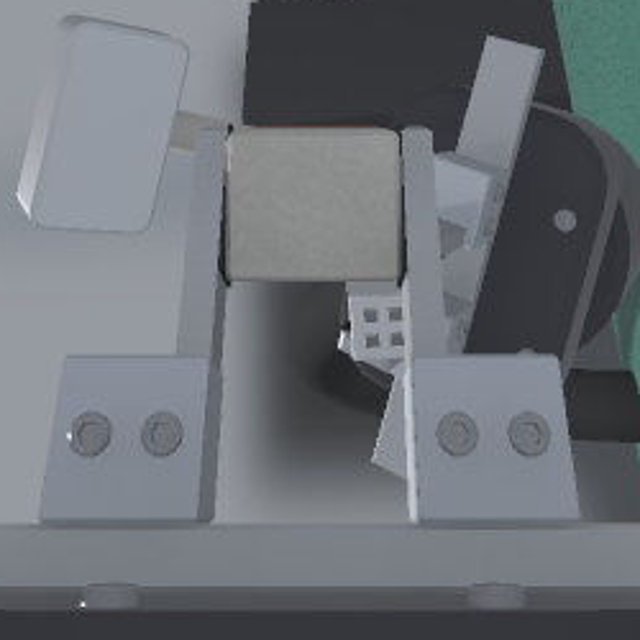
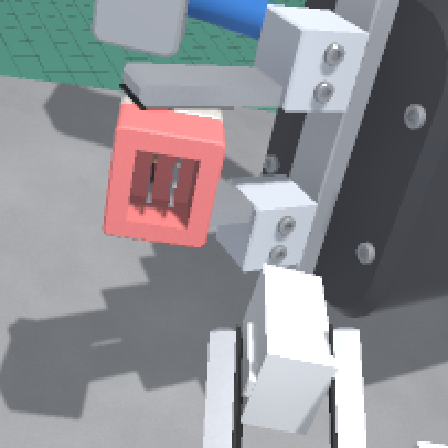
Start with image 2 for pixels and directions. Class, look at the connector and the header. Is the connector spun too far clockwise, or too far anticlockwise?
clockwise
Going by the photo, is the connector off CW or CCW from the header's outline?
It's off 4° CW.
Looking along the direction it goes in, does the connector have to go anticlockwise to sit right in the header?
Yes
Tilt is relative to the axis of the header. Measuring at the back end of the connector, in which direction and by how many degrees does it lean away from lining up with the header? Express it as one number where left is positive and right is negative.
+4°
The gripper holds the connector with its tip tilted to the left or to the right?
The tip is tilted to the right.
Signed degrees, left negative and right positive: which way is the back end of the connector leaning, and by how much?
-4°
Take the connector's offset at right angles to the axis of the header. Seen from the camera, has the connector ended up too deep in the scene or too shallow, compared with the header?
Too deep
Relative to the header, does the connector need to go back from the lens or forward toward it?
Forward toward the lens, 18 mm.
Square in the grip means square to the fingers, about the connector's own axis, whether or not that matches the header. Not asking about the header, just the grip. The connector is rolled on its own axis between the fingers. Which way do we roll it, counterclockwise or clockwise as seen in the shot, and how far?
Counterclockwise, 19°
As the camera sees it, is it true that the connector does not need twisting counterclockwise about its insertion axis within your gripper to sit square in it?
No
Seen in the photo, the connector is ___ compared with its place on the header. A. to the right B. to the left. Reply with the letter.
A
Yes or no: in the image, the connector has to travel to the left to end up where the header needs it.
Yes
